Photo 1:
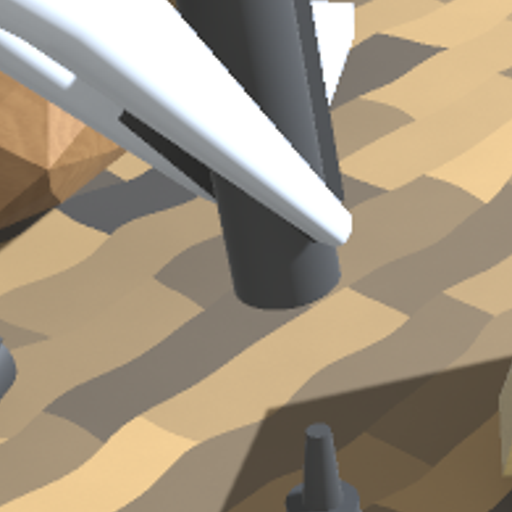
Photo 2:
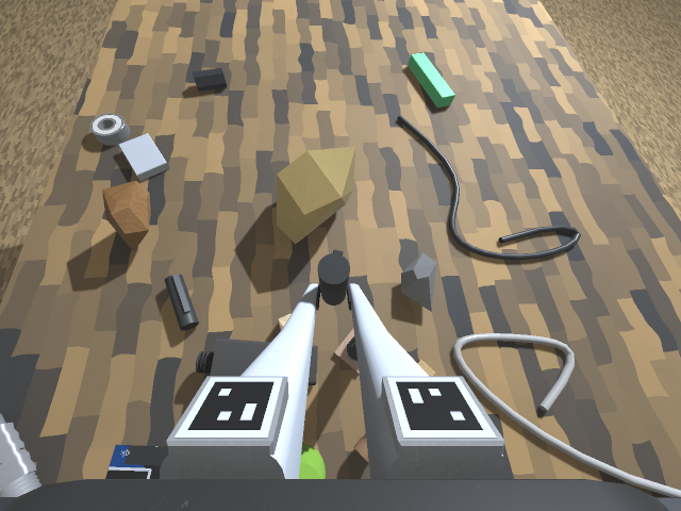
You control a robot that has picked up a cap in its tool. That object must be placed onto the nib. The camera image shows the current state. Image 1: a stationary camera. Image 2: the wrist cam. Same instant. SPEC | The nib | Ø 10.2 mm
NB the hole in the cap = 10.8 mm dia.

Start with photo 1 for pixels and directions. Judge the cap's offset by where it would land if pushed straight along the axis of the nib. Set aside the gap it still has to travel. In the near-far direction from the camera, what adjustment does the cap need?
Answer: Move it nearer the camera.
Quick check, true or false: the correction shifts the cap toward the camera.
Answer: True
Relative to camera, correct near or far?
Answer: Near
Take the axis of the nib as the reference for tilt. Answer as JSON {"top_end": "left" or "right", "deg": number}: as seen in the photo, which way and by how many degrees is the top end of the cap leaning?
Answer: {"top_end": "left", "deg": 6}
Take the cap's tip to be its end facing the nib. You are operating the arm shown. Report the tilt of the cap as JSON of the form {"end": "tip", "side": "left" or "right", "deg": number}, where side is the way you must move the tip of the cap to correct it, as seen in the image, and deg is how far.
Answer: {"end": "tip", "side": "left", "deg": 6}
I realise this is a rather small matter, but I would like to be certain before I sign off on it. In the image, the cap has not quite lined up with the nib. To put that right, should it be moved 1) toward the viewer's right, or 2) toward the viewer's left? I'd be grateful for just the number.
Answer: 1
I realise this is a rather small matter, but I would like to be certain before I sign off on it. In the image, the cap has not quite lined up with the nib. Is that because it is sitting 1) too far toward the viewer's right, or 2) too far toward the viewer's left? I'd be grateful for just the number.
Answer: 2
